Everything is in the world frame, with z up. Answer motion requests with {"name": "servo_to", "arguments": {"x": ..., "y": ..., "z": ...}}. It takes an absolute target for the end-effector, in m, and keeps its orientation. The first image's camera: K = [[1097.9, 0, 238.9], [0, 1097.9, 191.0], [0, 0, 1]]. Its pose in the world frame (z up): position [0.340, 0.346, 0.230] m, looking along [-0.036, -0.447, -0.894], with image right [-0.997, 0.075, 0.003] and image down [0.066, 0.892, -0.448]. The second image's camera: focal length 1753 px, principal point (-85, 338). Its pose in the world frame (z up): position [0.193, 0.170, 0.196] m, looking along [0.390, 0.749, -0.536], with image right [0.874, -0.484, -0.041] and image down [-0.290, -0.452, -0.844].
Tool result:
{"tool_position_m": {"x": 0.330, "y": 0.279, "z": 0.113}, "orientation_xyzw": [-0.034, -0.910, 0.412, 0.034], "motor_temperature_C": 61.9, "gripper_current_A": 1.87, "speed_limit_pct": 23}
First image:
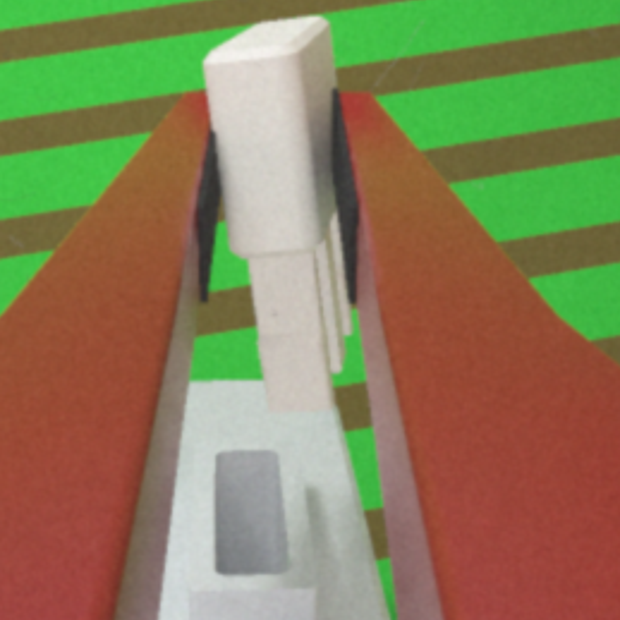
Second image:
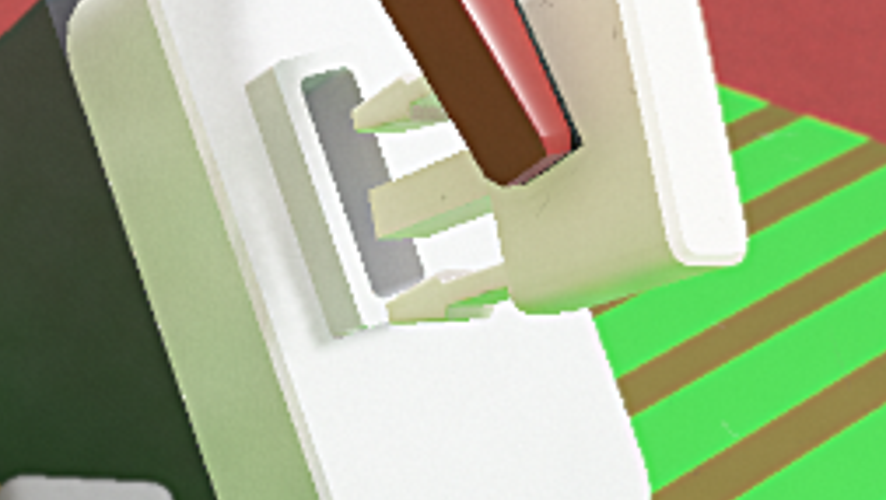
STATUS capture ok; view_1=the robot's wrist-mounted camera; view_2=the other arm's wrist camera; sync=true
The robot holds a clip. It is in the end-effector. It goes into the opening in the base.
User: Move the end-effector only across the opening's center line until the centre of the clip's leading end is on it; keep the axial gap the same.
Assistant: {"name": "servo_to", "arguments": {"x": 0.339, "y": 0.283, "z": 0.118}}
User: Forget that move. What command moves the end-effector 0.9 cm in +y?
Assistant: {"name": "servo_to", "arguments": {"x": 0.330, "y": 0.288, "z": 0.113}}
